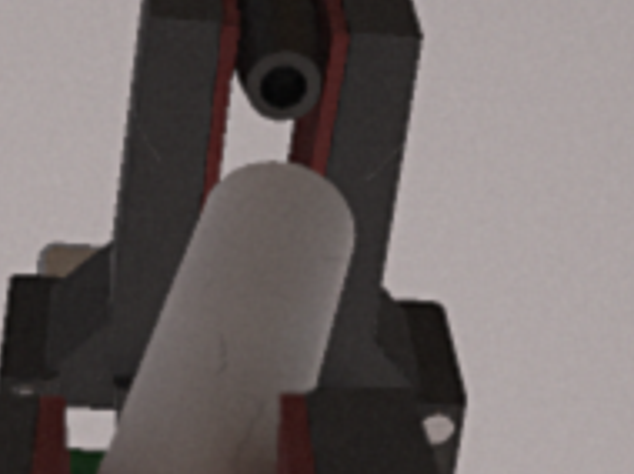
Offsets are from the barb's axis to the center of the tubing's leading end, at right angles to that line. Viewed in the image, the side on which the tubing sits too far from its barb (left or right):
Left
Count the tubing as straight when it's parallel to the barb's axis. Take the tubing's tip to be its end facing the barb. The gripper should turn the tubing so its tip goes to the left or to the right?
So the tip goes to the left.
